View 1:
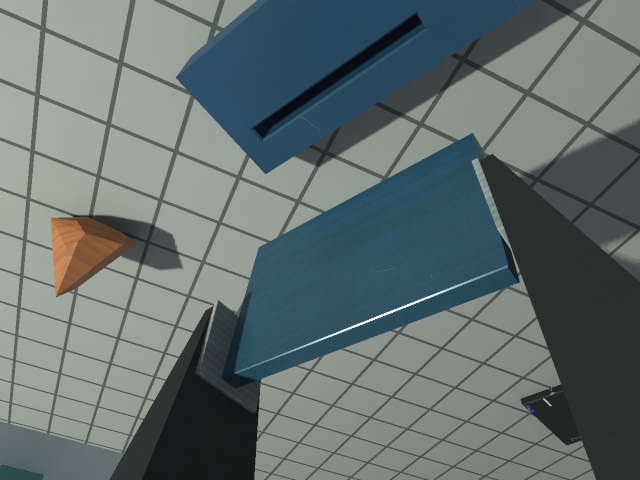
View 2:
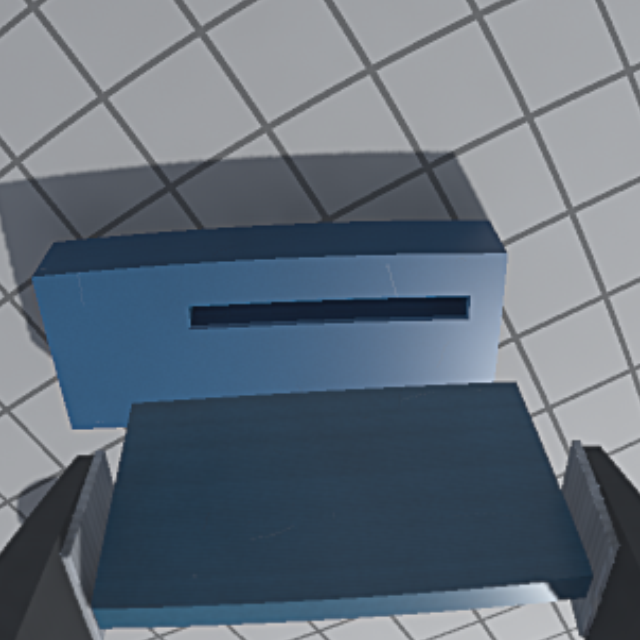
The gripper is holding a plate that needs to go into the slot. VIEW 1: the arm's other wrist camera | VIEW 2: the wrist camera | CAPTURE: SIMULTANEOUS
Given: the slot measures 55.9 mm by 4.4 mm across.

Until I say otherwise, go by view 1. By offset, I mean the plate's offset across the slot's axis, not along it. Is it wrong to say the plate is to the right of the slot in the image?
No

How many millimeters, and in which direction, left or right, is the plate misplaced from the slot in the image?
7.9 mm, right

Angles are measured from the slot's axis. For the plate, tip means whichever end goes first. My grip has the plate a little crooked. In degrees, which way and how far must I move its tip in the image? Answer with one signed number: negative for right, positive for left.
2°

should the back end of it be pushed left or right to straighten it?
right

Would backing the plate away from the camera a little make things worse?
Yes

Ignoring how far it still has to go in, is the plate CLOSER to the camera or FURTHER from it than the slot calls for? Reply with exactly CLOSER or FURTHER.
FURTHER
